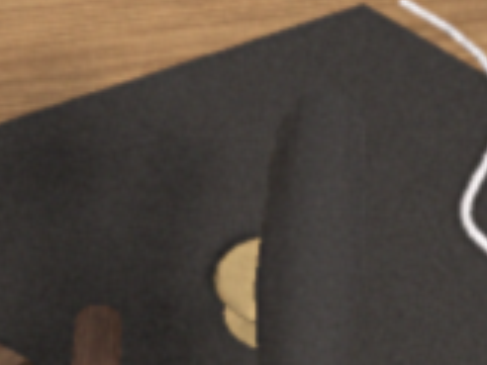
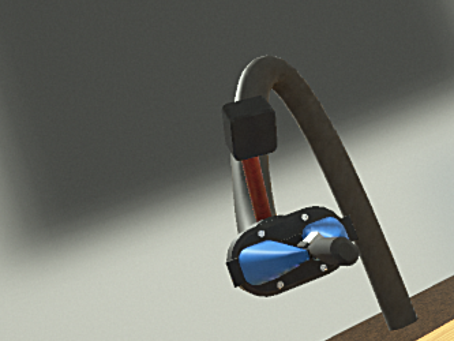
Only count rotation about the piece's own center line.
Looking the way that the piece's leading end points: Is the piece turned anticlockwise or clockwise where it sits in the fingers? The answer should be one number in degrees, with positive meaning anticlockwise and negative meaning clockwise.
-27

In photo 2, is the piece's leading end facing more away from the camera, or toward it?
Toward

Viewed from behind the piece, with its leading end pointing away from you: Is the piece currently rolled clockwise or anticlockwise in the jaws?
Clockwise

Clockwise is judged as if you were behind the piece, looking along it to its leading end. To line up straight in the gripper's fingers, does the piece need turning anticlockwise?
Yes
